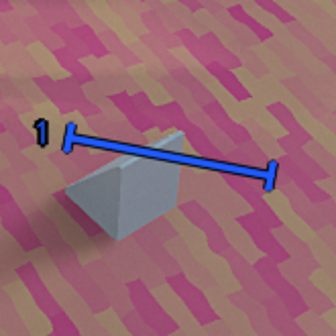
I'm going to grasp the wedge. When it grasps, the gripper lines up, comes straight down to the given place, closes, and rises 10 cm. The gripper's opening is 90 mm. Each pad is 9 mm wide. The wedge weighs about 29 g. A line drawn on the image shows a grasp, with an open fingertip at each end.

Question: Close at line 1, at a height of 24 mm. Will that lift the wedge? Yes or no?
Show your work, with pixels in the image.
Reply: Open fingertips: (69, 137) and (270, 175)
Way in: clear.
The fingers overlap it by 21 mm from their tips.
They meet a corner or a slope.
That's too steep for friction to hold.
Answer: No
